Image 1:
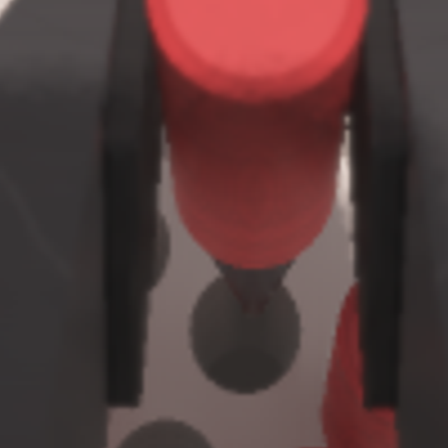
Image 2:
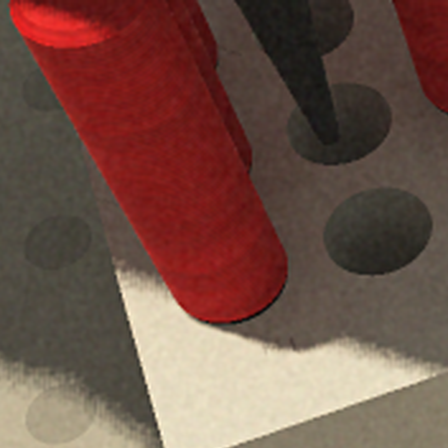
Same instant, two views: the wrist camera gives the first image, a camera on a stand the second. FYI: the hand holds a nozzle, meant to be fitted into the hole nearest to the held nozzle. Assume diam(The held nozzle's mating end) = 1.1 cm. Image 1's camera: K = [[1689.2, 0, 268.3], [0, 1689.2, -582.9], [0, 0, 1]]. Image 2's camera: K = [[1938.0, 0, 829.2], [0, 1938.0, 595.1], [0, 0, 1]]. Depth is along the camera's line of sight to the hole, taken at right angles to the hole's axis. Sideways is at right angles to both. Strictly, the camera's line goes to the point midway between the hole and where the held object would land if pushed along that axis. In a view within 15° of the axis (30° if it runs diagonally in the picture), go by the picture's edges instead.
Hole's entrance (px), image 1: (245, 330)
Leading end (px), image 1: (253, 303)
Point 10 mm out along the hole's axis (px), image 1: (244, 309)
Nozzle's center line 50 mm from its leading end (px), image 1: (255, 154)
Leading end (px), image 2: (329, 136)
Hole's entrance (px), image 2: (377, 230)
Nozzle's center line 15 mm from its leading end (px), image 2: (284, 25)
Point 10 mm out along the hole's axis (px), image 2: (352, 168)
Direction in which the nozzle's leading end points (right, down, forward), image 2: [0.04, 0.45, 0.89]
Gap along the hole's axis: 15.3 mm
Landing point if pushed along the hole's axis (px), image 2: (369, 233)
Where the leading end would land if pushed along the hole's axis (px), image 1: (253, 335)
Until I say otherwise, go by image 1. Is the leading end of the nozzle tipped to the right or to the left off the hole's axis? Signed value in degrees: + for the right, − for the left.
0
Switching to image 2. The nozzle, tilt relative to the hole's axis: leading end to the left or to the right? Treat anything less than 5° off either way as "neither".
neither
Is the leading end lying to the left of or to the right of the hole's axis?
Left
